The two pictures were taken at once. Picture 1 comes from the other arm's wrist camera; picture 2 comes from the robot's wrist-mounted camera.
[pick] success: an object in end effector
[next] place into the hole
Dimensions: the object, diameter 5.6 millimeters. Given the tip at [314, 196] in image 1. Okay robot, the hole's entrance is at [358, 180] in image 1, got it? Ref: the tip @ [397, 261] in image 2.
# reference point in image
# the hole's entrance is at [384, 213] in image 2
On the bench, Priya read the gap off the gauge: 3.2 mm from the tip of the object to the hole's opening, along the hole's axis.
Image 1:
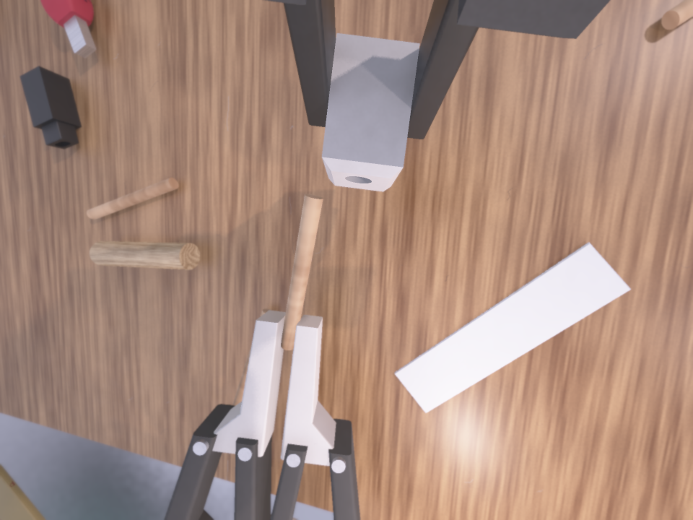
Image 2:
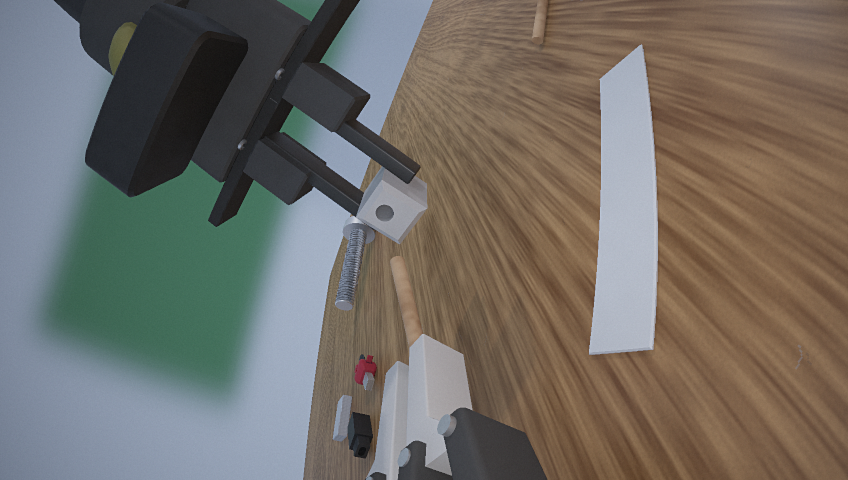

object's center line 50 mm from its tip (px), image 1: [290, 331]
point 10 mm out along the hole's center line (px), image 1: [353, 220]
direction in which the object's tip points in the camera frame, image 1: [0.22, -0.90, -0.37]
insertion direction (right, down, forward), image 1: [0.13, -0.99, -0.05]
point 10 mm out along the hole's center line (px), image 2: [382, 225]
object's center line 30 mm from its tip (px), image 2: [412, 325]
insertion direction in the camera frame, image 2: [0.00, -0.46, 0.89]
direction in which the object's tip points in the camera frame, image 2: [-0.21, -0.68, 0.71]
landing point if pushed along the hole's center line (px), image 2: [397, 256]
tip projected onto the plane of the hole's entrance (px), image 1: [315, 185]

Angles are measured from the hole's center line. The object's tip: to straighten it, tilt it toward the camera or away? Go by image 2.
Away, by 14°.

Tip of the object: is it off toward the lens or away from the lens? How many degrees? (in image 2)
Toward the lens, 14°

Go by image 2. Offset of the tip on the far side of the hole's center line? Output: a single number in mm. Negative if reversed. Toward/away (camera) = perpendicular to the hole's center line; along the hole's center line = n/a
17.5

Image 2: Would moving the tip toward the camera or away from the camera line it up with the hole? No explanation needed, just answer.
toward

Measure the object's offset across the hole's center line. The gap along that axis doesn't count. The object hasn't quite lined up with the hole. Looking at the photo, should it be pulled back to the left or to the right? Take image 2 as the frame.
It should be pulled back to the left.

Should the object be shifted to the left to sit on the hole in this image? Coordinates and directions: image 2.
Yes

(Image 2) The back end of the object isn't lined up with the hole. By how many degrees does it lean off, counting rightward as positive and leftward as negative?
+15°

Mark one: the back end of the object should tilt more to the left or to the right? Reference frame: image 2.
left
